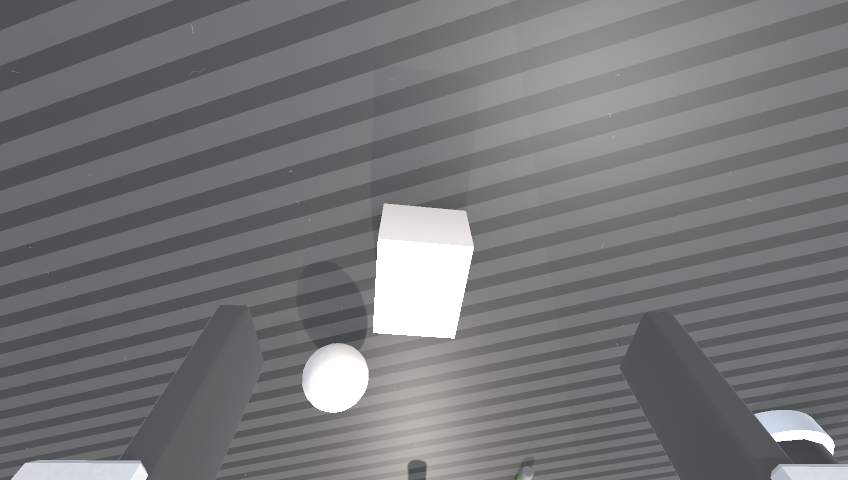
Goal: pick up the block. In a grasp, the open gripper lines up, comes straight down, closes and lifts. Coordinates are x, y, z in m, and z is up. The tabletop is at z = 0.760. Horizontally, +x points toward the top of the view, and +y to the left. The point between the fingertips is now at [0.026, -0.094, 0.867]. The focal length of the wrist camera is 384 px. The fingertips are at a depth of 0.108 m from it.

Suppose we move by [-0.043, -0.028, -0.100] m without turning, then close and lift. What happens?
A finger hits the block on the way in.

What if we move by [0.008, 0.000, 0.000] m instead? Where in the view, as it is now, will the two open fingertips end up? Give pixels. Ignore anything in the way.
[253, 311] and [635, 317]

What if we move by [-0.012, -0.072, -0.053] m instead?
[485, 258] and [730, 263]

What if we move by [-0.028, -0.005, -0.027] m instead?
[315, 334] and [588, 338]

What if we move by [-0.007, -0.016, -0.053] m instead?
[348, 249] and [602, 254]

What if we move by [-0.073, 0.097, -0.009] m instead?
[63, 452] and [327, 453]

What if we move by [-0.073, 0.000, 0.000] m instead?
[303, 471] and [574, 472]

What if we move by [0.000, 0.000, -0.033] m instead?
[292, 263] and [585, 269]
